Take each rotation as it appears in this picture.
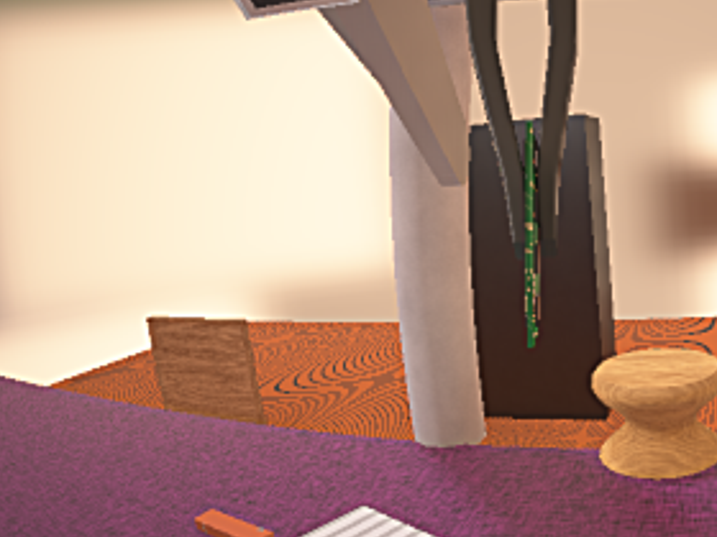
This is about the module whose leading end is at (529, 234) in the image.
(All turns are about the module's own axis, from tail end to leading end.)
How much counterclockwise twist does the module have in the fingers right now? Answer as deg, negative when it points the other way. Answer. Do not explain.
-4.1
